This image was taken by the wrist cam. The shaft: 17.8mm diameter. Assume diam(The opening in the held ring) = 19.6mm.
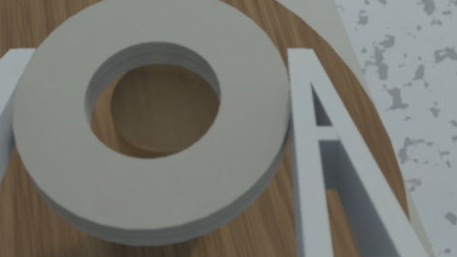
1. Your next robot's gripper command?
Shift the held ring 1.9 mm right and 5.0 mm away from the camera. Then push it straight on.
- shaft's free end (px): [167, 101]
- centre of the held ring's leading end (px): [156, 118]
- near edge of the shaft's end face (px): [173, 151]
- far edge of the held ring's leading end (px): [144, 13]
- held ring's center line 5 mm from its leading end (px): [153, 100]
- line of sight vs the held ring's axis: 30°
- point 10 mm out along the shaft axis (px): [163, 65]
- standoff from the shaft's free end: 3.8 mm
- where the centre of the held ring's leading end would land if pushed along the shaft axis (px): [158, 130]
